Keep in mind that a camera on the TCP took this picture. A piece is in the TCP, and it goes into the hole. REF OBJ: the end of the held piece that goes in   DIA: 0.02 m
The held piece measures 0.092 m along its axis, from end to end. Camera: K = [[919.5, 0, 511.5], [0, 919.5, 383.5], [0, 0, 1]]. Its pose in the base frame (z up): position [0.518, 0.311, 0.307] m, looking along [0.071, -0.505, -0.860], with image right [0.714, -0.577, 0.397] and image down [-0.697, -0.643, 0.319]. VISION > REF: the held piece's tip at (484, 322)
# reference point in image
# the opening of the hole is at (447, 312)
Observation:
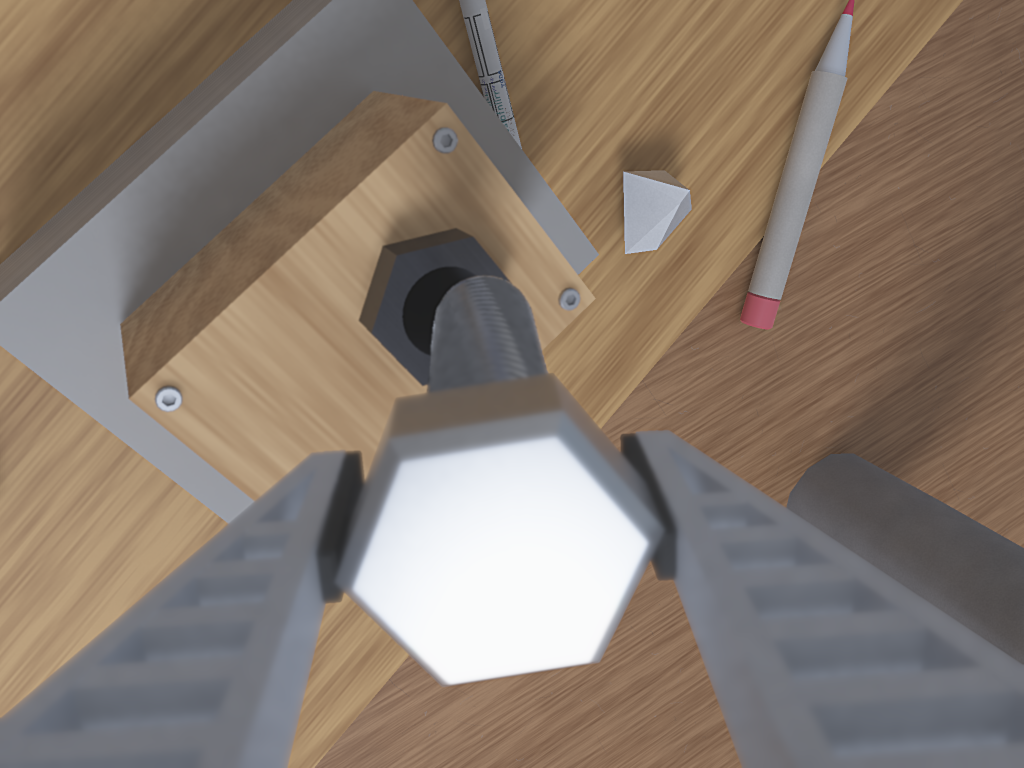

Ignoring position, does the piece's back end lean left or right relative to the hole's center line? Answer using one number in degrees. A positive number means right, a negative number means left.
-20.8
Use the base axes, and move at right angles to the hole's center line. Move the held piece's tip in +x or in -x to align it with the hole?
-x
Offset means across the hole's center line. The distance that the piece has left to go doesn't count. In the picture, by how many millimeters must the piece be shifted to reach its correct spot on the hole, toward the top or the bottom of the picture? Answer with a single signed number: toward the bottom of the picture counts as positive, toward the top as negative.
+4 mm
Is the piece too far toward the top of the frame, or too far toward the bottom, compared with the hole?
Too far toward the top
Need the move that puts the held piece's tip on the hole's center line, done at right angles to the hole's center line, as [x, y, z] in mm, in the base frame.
[-2.5, -2.5, 0.0]
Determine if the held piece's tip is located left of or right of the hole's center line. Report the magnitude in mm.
0 mm
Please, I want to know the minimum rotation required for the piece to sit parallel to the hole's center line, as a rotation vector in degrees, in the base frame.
[13, 16, 0]
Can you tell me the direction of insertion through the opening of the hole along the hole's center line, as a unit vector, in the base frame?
[0.00, 0.00, -1.00]
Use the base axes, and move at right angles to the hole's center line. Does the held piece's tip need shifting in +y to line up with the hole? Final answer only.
no
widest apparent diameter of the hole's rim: 94 px
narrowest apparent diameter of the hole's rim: 85 px
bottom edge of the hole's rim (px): (448, 357)
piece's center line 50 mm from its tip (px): (490, 416)
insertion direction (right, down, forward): [-0.40, -0.32, 0.86]
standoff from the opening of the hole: 21 mm
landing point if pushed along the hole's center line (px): (448, 296)
